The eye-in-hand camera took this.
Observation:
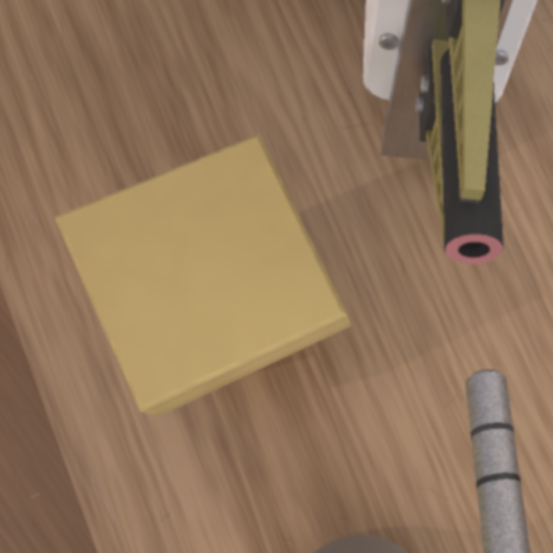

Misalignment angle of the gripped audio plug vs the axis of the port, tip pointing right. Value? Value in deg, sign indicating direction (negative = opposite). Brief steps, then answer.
Tip at (485, 375)
20 mm back along its center line: (501, 504)
If it were straight, that would be at (490, 508)
The difference has a component of 10.3 px right
At about 7.16 px/mm, that's 10.3 / 7.16 = 1.4 mm
Its back end leans asin(1.4 / 20) = 4° that way, so its tip points left
Answer: -4
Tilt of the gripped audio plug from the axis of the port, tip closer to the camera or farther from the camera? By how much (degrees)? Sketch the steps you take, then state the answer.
Tip at (485, 375)
20 mm back along its center line: (501, 504)
If it were straight, that would be at (490, 508)
The difference has a component of 2.3 px closer to the camera
At about 1.71 px/mm, that's 2.3 / 1.71 = 1.3 mm
Its back end leans asin(1.3 / 20) = 4° that way, so its tip points farther from the camera
Answer: Farther, 4°
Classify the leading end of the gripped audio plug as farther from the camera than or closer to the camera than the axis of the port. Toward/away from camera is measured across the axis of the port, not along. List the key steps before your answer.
Tip at (485, 375), port at (474, 249)
Gap along the axis ≈ 39.8 mm
Pushed straight in, it lands at (475, 163)
Its miss has a component of 85.9 px closer to the camera
Scale that way ≈ 2.91 px/mm
Offset = 85.9 / 2.91 = 29.5 mm
Answer: Closer
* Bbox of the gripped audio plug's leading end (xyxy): [470, 369, 499, 382]
